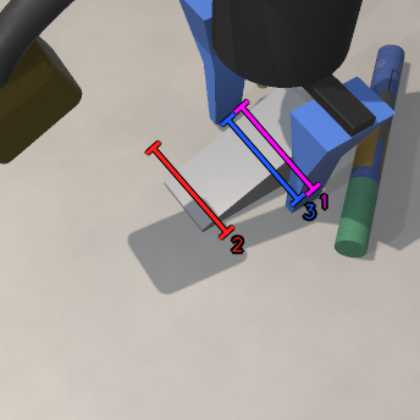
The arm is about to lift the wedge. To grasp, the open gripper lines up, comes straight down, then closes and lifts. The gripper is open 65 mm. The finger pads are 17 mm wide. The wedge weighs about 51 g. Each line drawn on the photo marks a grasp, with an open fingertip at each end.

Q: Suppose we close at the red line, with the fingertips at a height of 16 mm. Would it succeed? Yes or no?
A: No
